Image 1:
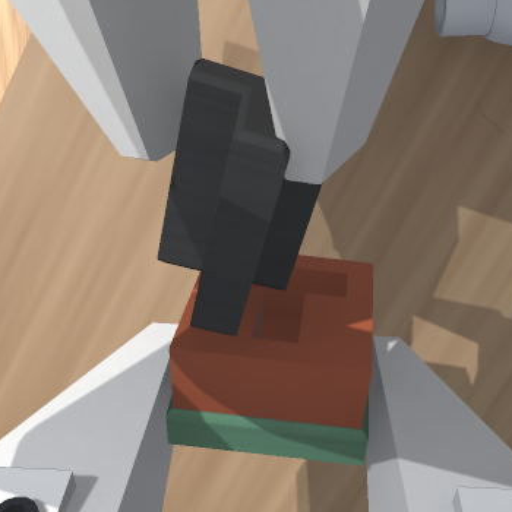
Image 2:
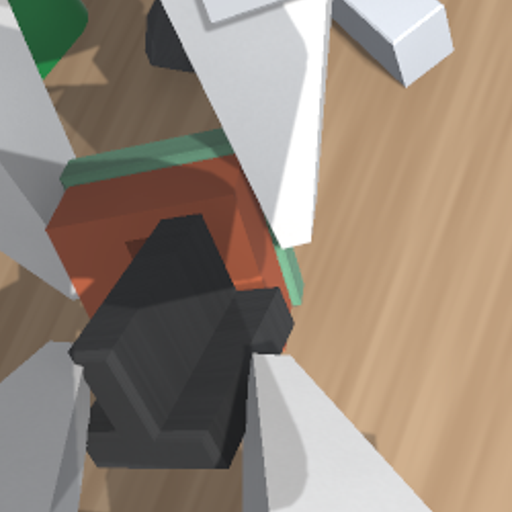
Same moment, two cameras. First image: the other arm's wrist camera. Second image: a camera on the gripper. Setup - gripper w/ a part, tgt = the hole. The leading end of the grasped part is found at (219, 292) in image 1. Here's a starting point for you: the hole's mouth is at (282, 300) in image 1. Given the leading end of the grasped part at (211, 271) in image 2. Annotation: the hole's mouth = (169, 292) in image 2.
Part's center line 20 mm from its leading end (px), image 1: (244, 195)
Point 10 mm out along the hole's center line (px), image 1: (285, 256)
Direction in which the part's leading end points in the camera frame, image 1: [-0.30, 0.73, 0.62]
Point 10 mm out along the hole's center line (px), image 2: (158, 327)
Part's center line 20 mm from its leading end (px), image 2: (165, 348)
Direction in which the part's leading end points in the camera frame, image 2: [0.33, -0.66, 0.68]
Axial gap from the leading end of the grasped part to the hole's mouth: 4.9 mm
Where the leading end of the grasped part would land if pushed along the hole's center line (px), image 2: (215, 254)
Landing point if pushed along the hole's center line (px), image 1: (219, 314)

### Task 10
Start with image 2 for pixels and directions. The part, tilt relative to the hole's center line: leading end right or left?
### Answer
Right

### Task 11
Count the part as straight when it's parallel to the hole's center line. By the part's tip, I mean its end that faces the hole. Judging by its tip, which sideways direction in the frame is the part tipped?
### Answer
Right

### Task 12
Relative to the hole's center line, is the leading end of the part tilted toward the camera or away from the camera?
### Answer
Toward

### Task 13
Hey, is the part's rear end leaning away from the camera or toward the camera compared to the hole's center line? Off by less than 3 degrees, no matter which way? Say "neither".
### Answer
Away

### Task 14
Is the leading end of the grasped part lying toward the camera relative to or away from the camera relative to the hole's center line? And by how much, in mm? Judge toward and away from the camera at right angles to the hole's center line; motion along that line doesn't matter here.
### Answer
11.2 mm toward

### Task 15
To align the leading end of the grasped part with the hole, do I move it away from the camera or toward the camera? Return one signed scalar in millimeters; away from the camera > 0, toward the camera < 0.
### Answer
11.2

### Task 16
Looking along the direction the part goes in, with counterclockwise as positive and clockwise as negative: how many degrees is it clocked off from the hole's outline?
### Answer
5.4°

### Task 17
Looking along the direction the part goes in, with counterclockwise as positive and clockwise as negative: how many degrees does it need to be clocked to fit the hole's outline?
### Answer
-5.4°

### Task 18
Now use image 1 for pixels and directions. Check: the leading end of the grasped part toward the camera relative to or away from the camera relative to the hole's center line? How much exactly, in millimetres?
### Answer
4.9 mm toward

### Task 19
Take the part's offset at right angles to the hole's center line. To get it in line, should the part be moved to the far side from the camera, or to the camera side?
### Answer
To the far side from the camera, 4.9 mm.
